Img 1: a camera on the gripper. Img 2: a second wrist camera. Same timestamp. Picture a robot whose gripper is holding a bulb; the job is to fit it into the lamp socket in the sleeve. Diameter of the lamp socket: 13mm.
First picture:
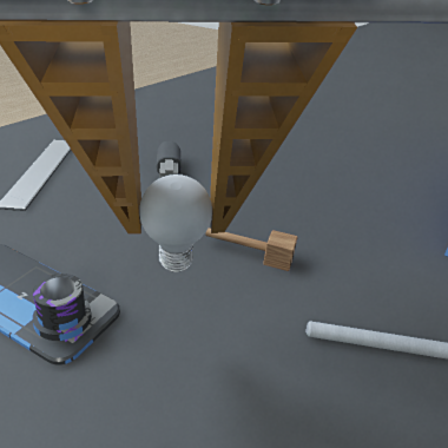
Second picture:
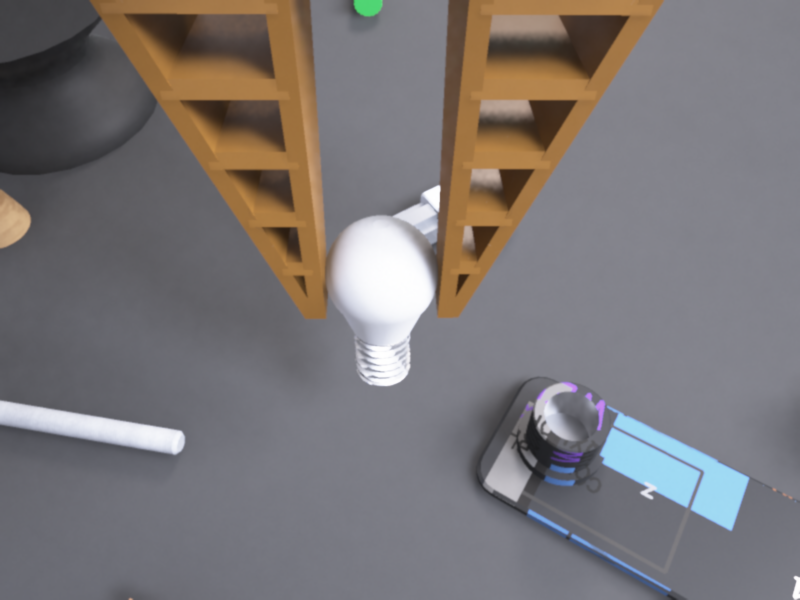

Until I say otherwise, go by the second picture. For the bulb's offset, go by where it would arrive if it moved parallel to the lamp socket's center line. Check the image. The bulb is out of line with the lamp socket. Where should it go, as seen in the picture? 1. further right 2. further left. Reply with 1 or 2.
1

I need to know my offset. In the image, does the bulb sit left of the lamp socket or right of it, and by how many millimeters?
Left of it, 44.1 mm

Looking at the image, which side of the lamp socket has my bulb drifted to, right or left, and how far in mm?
Left, 44.1 mm

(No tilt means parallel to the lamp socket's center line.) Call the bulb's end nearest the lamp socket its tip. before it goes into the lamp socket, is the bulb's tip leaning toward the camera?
yes

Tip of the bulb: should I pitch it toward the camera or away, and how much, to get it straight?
Away, 17°

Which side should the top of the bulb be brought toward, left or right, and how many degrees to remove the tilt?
Right, 2°

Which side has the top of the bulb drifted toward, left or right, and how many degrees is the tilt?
Left, 2°
